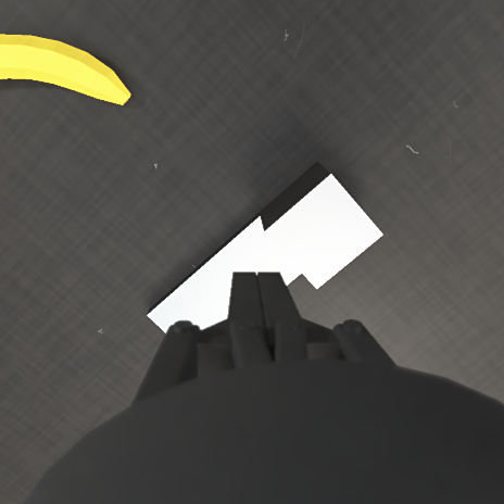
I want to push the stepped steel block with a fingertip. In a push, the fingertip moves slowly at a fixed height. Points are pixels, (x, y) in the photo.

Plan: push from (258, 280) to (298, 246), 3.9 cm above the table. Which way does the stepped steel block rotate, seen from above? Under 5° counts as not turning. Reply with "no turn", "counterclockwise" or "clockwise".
no turn
